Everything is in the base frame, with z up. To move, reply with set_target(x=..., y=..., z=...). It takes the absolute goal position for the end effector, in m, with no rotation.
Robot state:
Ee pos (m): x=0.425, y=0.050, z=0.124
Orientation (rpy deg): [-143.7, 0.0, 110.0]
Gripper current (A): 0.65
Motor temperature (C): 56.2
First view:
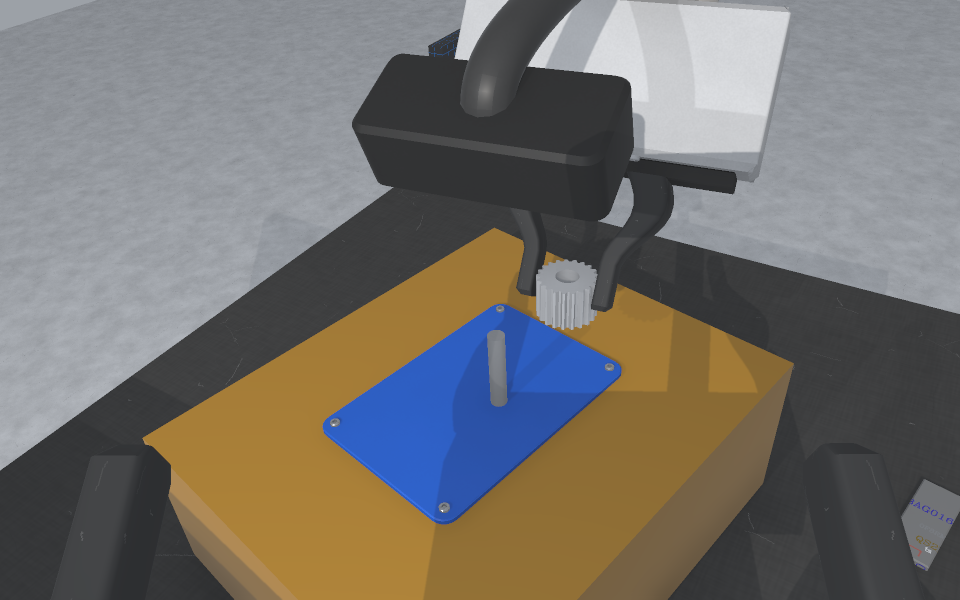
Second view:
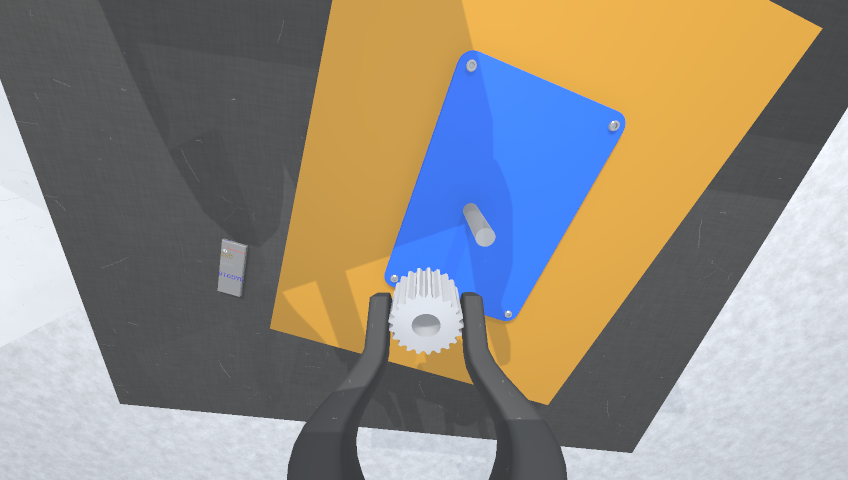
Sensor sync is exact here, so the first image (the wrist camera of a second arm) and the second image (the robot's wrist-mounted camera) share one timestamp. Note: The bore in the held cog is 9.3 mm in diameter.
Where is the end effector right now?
x=0.425, y=0.050, z=0.124
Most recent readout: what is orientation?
[-143.7, 0.0, 110.0]
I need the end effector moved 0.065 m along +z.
set_target(x=0.425, y=0.050, z=0.189)
